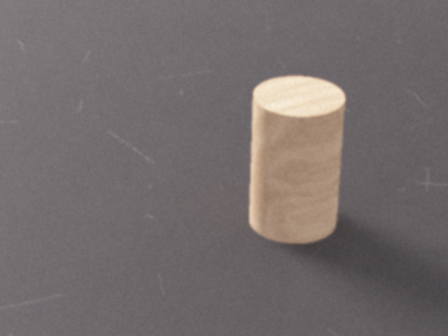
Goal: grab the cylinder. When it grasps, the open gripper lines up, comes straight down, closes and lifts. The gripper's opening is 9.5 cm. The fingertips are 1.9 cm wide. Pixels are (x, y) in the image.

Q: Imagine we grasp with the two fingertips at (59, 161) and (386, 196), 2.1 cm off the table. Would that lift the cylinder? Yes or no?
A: No
